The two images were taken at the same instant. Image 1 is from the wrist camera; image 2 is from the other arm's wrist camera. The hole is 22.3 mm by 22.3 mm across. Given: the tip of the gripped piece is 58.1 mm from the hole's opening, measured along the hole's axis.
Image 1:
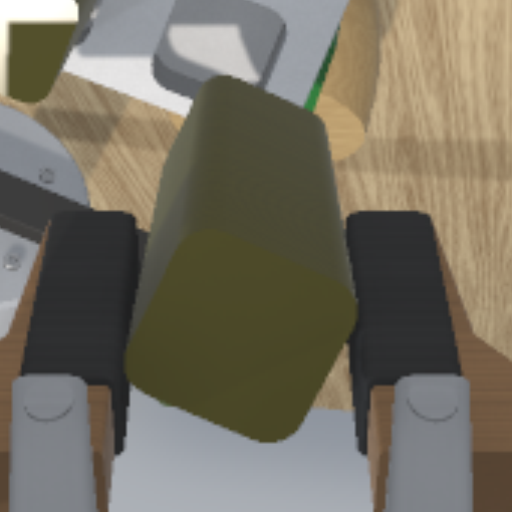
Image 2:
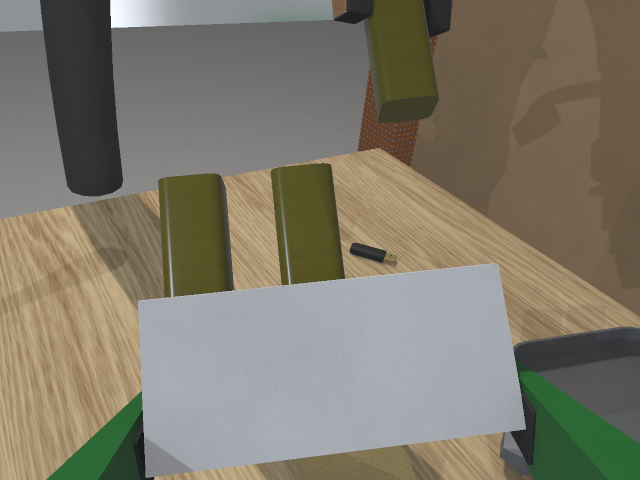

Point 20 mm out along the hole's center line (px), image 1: (216, 80)
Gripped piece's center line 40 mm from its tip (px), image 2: (391, 6)
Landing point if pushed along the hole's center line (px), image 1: (244, 45)
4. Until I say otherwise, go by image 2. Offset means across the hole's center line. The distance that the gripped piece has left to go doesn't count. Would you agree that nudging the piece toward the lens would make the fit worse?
No
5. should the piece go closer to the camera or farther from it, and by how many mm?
closer to the camera, 3.5 mm
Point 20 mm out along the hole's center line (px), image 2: (413, 215)
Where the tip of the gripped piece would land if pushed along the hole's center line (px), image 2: (432, 275)
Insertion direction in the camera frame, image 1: [0.00, -0.20, 0.98]
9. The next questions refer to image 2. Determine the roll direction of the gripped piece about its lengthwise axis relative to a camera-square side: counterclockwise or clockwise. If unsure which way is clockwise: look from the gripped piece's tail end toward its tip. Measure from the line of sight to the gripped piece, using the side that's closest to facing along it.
Counterclockwise
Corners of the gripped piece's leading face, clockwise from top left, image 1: (210, 65), (336, 122), (276, 238), (153, 184)
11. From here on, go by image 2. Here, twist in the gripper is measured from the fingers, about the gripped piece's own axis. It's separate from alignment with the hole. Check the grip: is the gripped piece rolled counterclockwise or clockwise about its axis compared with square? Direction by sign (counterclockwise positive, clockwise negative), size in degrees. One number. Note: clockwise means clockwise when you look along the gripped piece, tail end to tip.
-25
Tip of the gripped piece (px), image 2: (407, 110)
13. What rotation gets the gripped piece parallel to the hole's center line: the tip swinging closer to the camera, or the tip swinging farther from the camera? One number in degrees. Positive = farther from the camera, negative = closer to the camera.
-1
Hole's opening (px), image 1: (218, 49)
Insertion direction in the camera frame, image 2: [0.11, 0.98, -0.19]
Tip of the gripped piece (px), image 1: (244, 153)
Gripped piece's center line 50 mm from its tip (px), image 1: (240, 332)
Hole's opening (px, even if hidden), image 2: (422, 276)
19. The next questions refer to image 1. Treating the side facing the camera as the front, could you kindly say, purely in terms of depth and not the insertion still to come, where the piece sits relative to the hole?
In front of it
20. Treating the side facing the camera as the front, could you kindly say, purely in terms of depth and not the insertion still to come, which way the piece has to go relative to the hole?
Toward the back
